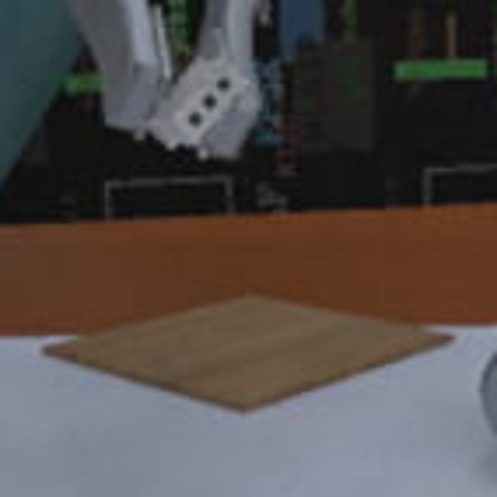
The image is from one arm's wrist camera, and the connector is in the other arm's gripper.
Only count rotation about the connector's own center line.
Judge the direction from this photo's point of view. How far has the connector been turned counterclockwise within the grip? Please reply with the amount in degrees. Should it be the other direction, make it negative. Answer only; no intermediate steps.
-27

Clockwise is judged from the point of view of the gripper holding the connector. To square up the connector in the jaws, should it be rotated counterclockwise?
no
